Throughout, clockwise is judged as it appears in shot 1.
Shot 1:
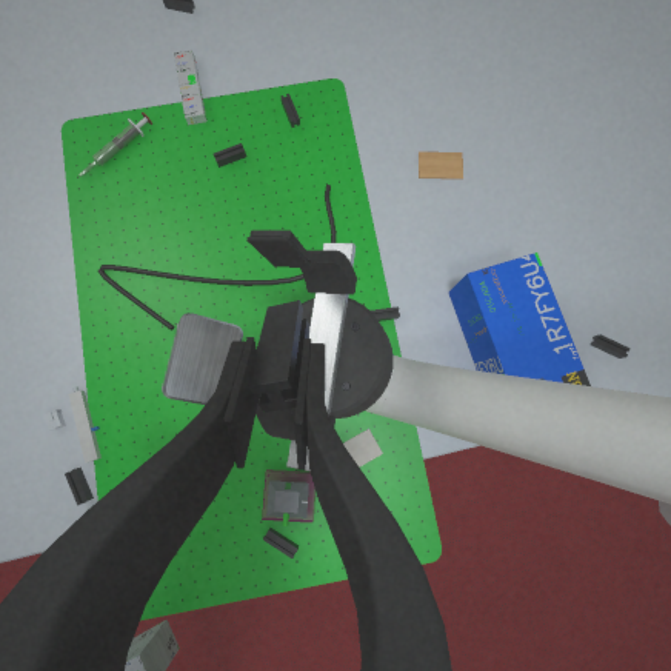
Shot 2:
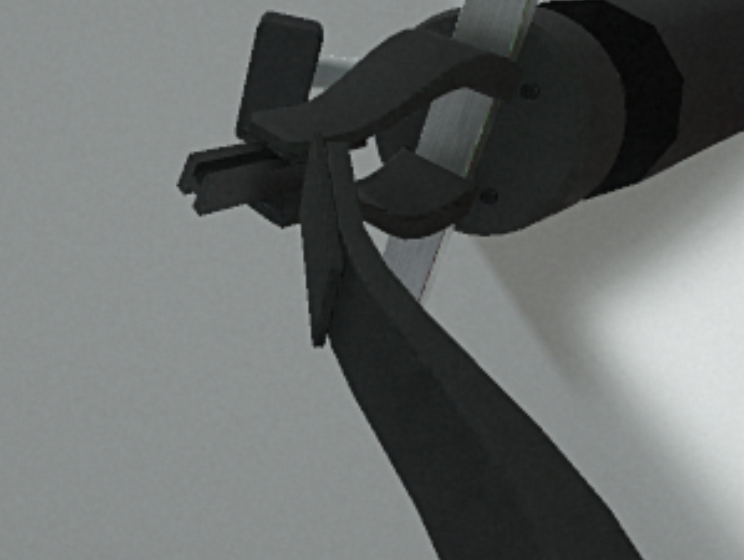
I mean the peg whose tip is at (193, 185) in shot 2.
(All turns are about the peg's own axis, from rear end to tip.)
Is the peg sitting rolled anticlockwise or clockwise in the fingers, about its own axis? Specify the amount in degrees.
17 degrees anticlockwise

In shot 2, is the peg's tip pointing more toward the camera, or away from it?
Toward

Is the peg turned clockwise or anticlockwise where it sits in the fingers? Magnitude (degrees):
17 degrees anticlockwise
